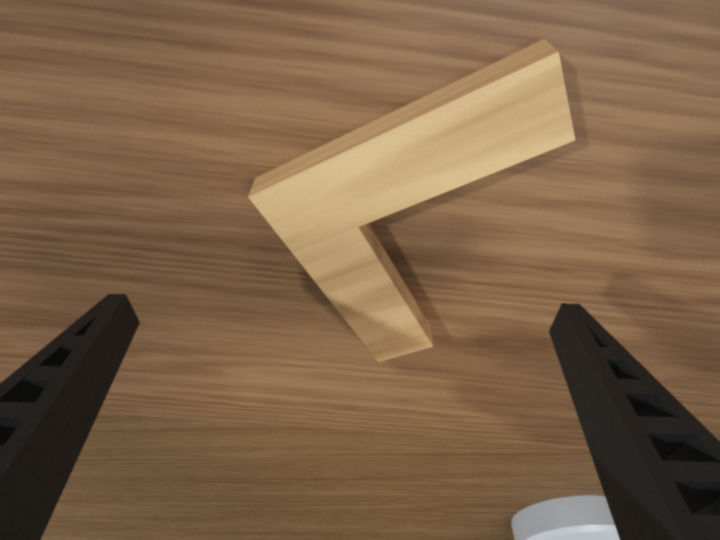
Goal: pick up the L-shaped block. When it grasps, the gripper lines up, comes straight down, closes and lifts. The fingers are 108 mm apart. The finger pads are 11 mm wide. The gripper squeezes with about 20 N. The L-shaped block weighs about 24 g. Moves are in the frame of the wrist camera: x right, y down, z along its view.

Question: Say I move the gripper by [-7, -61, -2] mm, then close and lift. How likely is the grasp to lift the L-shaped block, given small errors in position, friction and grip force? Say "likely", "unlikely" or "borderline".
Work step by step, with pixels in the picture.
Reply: Open fingertips: [103, 67] and [531, 74]
Their height above the table: 5 mm
Way in: a finger hits the L-shaped block at [543, 58].
Answer: unlikely

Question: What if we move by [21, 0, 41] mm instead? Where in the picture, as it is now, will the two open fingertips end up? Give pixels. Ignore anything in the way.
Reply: [252, 298] and [560, 304]
